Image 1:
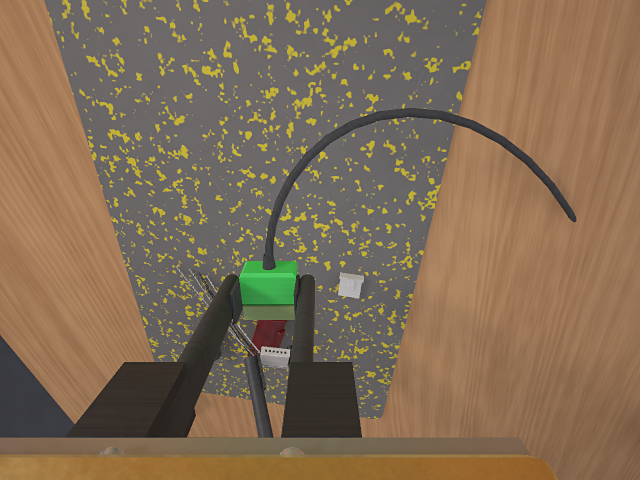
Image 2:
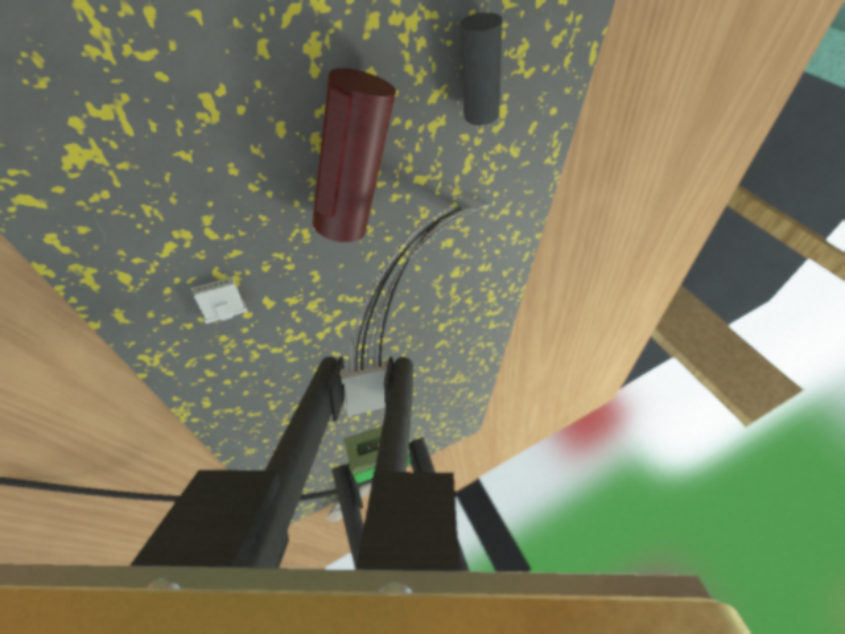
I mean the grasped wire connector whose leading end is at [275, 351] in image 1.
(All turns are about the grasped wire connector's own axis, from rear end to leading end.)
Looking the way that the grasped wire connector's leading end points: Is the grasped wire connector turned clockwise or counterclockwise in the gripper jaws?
Counterclockwise
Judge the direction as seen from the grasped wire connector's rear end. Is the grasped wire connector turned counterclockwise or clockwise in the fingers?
Counterclockwise
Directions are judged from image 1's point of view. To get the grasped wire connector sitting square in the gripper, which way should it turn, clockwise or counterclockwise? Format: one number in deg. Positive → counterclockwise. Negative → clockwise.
21
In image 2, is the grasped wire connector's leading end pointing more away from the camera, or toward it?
Away
